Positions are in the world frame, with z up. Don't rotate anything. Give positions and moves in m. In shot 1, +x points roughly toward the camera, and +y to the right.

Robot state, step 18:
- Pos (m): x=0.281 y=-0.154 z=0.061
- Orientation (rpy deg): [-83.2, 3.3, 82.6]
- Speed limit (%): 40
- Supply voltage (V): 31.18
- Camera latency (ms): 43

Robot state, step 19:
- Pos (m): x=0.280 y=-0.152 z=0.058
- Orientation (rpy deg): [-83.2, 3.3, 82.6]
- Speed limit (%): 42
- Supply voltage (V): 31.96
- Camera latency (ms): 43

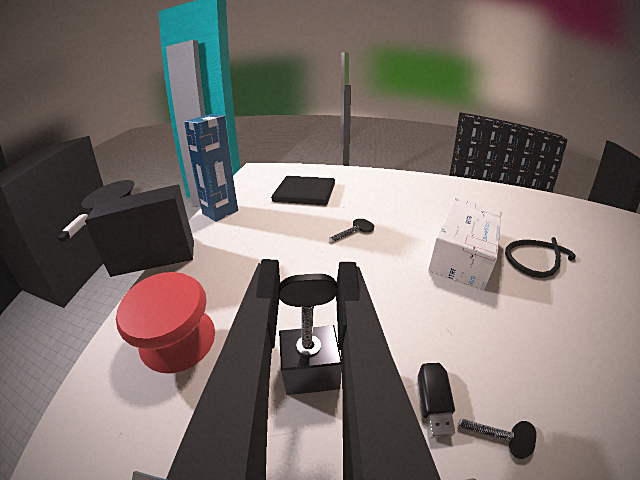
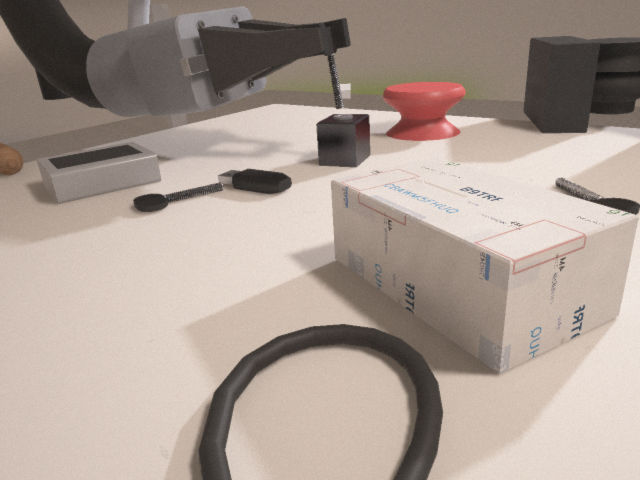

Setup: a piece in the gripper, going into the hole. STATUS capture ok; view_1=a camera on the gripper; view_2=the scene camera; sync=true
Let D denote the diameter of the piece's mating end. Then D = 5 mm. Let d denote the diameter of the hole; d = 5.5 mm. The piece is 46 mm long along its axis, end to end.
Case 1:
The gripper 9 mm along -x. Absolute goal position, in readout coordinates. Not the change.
x=0.271 y=-0.152 z=0.058
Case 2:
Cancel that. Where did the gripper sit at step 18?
x=0.281 y=-0.154 z=0.061
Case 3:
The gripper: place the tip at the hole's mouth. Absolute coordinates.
x=0.278 y=-0.151 z=0.054
